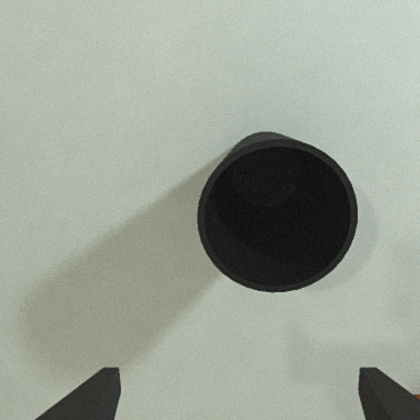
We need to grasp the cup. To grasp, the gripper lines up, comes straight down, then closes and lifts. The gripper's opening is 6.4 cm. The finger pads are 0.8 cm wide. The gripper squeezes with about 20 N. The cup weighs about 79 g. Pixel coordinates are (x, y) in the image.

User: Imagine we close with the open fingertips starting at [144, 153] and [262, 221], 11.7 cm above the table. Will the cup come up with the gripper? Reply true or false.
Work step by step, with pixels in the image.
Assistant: Way in: clear.
Between the pads: nothing. They close 0.6 cm short of it.
Answer: false
